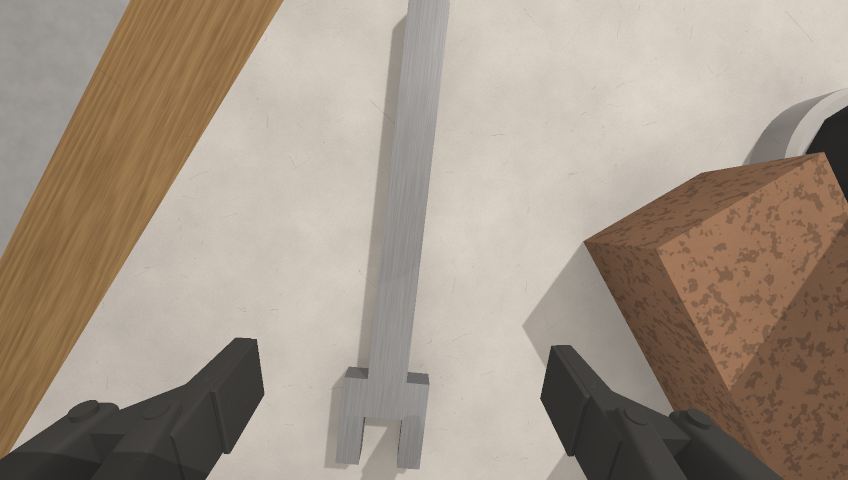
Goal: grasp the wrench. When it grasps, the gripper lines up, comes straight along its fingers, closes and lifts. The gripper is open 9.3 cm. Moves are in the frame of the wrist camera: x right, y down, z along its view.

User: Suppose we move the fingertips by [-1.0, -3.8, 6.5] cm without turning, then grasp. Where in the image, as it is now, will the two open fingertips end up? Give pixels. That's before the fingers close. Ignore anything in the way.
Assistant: [306, 245] and [479, 251]

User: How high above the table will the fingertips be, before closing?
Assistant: 0.7 cm

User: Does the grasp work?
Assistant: Yes.
